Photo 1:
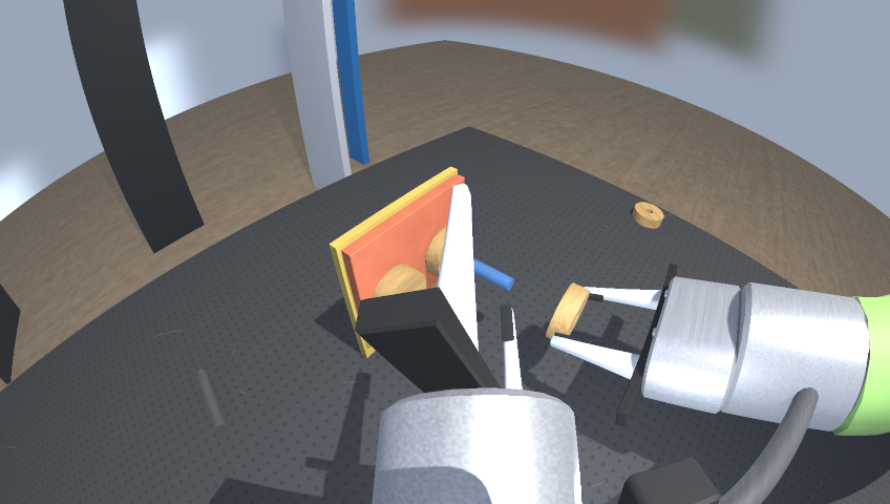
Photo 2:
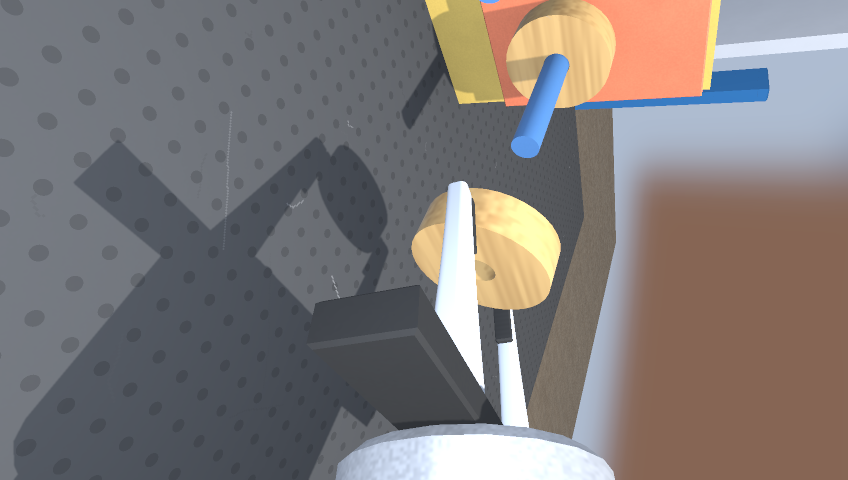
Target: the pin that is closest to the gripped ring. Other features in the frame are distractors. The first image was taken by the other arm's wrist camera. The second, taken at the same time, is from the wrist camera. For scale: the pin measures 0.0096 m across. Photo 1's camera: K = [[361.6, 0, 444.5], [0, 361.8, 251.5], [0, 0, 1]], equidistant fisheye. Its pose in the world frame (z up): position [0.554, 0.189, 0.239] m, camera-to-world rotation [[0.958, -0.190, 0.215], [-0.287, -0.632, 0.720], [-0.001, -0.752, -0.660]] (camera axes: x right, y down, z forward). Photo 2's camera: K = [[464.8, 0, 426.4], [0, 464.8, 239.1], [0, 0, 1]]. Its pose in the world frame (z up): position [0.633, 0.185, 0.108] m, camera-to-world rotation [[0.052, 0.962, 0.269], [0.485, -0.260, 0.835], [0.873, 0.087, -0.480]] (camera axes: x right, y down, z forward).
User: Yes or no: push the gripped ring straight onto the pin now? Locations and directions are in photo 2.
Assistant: Yes. It's lined up and straight, so guide it straight on.
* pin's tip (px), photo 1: [510, 284]
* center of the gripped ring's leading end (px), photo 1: [560, 309]
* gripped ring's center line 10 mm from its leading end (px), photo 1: [573, 316]
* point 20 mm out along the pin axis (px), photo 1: [535, 297]
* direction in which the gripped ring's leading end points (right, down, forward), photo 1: [-0.79, -0.40, 0.46]
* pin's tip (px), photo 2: [524, 147]
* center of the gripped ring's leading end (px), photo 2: [491, 235]
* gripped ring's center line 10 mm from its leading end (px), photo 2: [480, 262]
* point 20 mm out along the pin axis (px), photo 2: [508, 189]
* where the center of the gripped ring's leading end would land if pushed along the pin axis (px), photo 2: [524, 147]
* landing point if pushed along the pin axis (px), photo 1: [510, 284]
